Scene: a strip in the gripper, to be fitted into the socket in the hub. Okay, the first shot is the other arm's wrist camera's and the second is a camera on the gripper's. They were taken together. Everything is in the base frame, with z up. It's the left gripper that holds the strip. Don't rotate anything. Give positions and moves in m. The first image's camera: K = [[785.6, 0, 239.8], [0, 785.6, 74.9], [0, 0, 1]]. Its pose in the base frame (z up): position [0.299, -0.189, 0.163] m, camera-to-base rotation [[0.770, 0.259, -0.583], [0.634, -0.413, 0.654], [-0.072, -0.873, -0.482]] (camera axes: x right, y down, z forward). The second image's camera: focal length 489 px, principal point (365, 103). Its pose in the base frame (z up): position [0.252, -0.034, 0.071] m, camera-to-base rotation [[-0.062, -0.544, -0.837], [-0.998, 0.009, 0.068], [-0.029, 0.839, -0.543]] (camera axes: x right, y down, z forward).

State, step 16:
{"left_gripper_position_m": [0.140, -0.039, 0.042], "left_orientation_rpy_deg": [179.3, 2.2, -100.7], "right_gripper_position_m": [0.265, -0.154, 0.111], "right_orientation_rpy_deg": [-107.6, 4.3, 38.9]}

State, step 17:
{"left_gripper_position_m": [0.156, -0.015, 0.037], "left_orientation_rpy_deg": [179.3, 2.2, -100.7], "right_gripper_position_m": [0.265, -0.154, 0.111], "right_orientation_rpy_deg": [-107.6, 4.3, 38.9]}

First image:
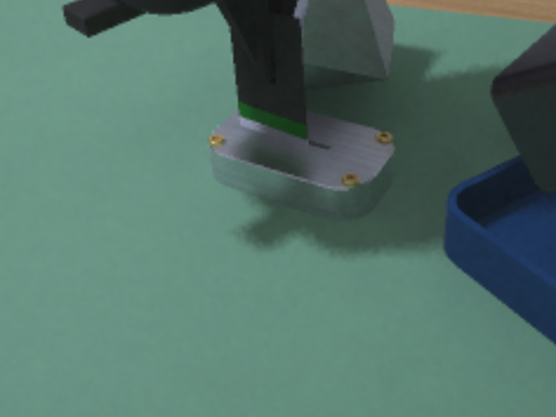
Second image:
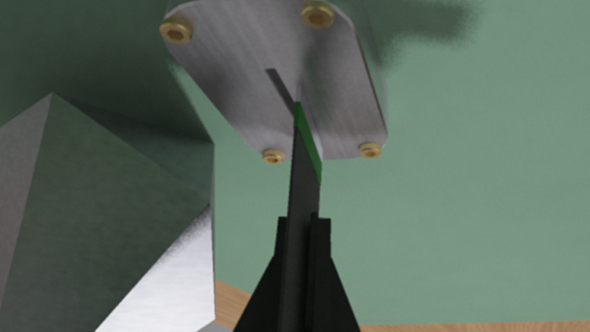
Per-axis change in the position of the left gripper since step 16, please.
[0.016, 0.024, -0.005]

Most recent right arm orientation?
[-107.6, 4.3, 38.9]

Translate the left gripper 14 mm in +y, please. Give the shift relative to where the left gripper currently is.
[0.000, 0.014, 0.000]
